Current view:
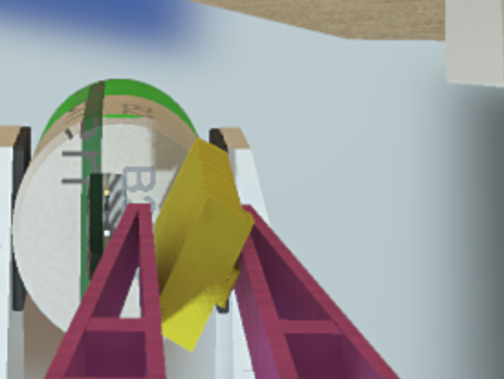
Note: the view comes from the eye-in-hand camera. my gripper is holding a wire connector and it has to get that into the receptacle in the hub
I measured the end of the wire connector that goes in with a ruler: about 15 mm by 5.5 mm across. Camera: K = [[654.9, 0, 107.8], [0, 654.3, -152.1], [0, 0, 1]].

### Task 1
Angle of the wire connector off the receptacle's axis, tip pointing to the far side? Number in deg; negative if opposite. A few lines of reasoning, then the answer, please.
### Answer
If it were straight, the wire connector would be seen about 19° from end-on
It's seen about 22° from end-on
Its tail end leans 22 - 19 = 3° to the far side, so its tip points to the near side
Answer: -3
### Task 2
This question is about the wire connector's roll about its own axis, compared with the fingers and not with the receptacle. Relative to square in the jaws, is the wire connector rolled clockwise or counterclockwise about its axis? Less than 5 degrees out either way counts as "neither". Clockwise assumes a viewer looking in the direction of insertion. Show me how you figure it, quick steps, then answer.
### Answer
Across its tip, its midline runs from (174, 179) to (207, 197)
Square in the fingers, that would run from (172, 187) to (209, 189)
So it's rolled about 27° clockwise
Answer: Clockwise
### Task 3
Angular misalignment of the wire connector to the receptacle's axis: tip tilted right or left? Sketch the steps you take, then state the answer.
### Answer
Tip at (190, 188)
20 mm back along its center line: (198, 257)
If it were straight, that would be at (209, 245)
The difference has a component of 12.0 px left
At about 8.11 px/mm, that's 12.0 / 8.11 = 1.5 mm
Its tail end leans asin(1.5 / 20) = 4° that way, so its tip points right
Answer: Right
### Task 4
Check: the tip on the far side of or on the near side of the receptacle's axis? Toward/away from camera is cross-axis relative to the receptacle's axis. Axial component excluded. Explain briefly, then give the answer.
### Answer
Tip at (190, 188), receptacle at (106, 226)
Gap along the axis ≈ 3.3 mm
Pushed straight in, it lands at (188, 181)
Its miss has a component of 34.7 px to the near side
Scale that way ≈ 6.81 px/mm
Offset = 34.7 / 6.81 = 5.1 mm
Answer: Near side
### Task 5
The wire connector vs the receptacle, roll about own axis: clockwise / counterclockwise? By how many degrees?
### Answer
27 degrees clockwise
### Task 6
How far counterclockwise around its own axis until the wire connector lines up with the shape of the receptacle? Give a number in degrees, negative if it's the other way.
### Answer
27
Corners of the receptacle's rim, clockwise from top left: (87, 173), (126, 173), (126, 281), (86, 281)
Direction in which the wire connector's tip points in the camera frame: [0.08, 0.09, 0.99]
